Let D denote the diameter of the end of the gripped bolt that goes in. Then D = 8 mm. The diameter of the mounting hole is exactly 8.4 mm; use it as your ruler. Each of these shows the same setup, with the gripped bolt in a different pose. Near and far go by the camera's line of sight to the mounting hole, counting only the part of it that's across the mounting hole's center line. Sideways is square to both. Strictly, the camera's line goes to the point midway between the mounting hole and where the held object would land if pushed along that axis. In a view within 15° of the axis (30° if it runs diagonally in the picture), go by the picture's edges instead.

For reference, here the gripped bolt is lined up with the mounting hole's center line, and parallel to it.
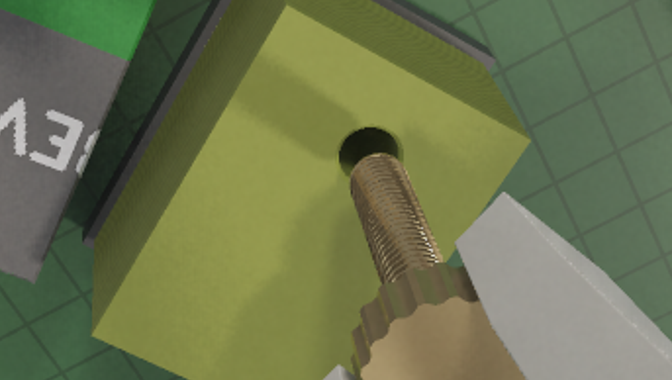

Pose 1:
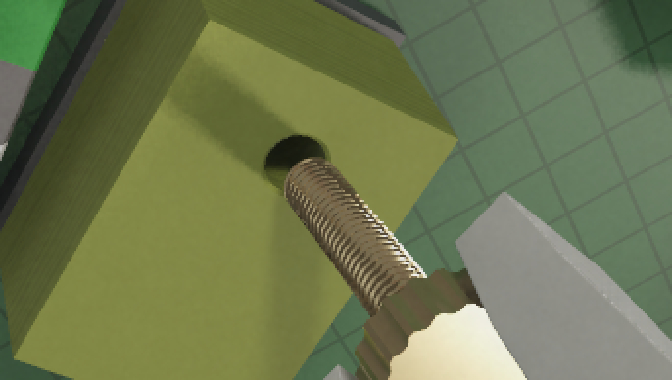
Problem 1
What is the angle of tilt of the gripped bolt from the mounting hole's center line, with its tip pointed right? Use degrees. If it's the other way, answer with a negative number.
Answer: -6.2
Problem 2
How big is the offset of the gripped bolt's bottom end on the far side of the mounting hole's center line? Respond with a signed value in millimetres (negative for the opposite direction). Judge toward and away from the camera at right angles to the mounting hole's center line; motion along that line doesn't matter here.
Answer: 2

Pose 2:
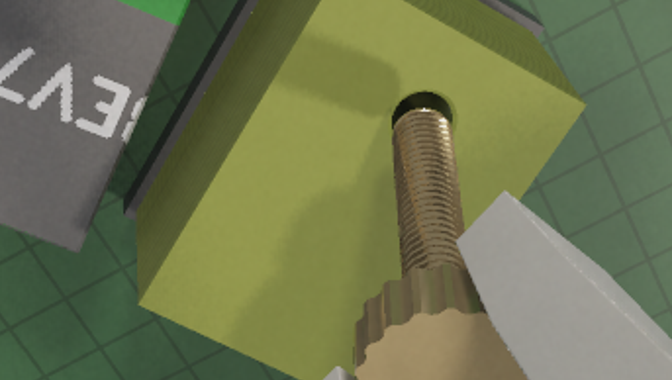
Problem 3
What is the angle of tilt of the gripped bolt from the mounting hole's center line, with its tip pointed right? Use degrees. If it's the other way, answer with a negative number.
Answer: 9.5
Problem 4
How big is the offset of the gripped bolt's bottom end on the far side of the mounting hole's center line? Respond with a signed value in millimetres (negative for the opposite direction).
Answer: -2

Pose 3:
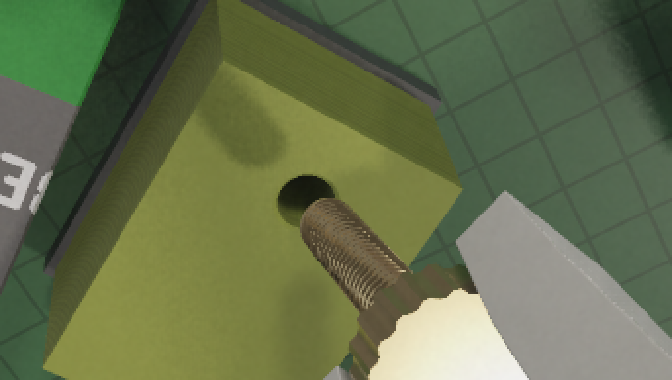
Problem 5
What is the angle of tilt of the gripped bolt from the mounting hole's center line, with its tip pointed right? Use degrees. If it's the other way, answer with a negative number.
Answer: -11.1
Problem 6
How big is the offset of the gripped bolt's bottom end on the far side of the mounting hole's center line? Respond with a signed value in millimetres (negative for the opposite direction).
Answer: -3

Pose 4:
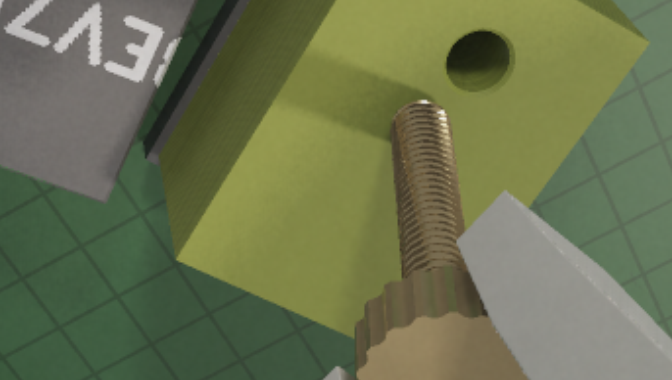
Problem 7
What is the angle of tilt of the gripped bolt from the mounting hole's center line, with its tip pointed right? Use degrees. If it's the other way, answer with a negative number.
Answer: 10.7
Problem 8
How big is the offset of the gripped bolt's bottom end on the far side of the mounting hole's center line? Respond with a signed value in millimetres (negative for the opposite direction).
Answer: 3

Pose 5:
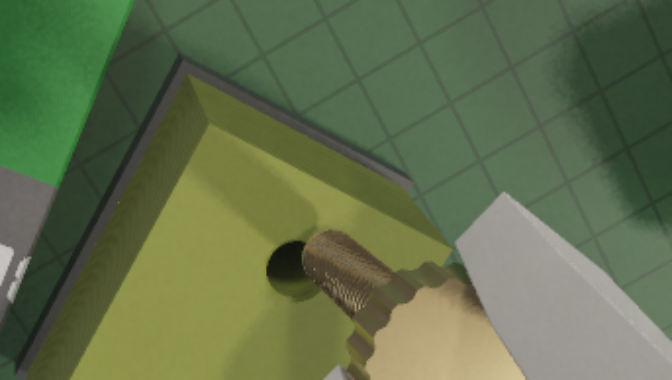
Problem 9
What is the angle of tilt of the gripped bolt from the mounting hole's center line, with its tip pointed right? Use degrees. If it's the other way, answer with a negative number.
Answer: -6.2
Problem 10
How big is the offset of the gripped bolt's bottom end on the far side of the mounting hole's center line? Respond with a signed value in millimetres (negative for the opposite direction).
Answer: -2
